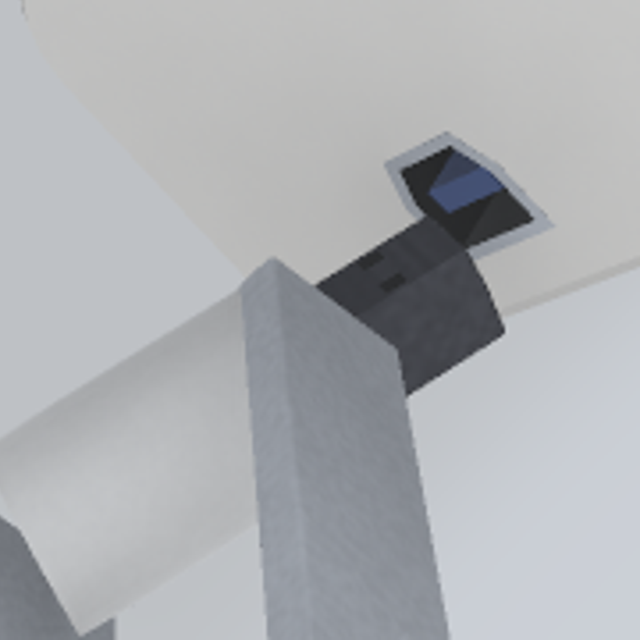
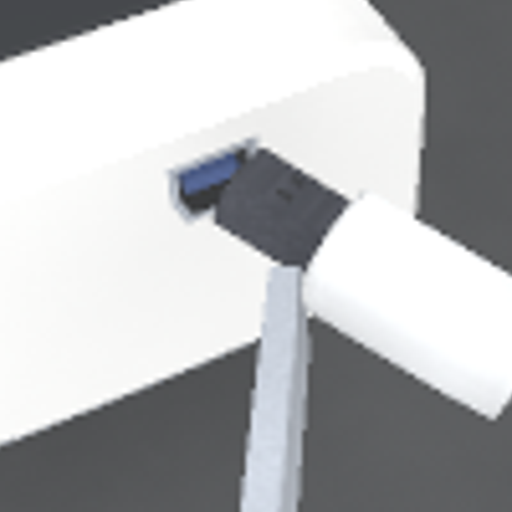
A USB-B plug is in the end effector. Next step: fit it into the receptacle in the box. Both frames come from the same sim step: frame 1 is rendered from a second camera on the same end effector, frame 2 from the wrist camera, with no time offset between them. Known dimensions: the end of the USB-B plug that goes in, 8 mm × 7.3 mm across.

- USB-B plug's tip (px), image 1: (464, 268)
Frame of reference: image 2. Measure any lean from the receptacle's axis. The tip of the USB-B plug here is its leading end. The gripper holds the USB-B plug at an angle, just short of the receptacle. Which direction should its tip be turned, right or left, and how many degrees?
Right, 24.3 degrees
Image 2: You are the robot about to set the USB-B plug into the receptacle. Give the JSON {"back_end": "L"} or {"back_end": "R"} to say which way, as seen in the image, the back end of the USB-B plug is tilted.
{"back_end": "R"}
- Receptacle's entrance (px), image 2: (215, 183)
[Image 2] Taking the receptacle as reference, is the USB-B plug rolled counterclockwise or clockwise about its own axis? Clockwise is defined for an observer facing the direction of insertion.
Clockwise
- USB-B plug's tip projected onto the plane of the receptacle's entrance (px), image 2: (218, 161)
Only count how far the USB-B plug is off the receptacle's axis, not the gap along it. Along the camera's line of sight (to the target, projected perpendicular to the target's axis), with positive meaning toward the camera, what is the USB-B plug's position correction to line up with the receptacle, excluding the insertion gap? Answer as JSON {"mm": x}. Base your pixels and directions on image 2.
{"mm": -3.0}
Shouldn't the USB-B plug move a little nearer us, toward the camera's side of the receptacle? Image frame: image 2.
No
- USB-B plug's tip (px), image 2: (234, 185)
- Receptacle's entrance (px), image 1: (460, 197)
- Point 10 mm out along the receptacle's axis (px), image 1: (402, 290)
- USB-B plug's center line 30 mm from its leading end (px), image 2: (474, 332)
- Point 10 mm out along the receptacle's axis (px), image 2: (255, 245)
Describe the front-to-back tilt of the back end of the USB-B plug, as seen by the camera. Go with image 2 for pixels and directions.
Leaning away from the camera
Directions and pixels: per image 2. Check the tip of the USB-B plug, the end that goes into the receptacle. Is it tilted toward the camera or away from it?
Toward the camera
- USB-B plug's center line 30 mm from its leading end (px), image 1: (109, 491)
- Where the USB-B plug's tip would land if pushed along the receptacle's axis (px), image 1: (485, 232)
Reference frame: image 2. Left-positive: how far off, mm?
-1.6 mm
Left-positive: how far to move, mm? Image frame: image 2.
1.6 mm
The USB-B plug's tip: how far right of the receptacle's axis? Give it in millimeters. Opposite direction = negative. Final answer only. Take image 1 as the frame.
2.8
